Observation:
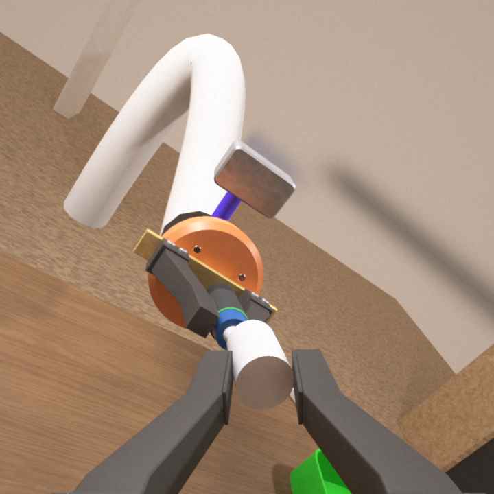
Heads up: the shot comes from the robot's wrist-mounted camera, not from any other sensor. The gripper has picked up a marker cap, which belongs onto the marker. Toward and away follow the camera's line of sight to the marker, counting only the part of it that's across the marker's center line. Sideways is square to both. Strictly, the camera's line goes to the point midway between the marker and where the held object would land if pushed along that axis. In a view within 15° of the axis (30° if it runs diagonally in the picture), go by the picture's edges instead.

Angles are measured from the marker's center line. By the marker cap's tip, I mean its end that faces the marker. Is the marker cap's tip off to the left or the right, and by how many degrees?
The right, 3°
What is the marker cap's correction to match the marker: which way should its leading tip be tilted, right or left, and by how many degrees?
Left, 3 degrees
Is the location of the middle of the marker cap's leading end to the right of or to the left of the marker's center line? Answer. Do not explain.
Right
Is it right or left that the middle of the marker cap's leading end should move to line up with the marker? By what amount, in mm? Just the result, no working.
Left, 5.6 mm
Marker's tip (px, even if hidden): (234,340)
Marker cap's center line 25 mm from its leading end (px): (263,377)
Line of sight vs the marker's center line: 28°
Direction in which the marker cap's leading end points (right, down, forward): [-0.16, -0.22, 0.96]
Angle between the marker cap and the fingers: 11°
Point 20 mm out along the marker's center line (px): (244,366)
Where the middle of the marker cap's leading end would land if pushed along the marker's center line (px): (249,339)
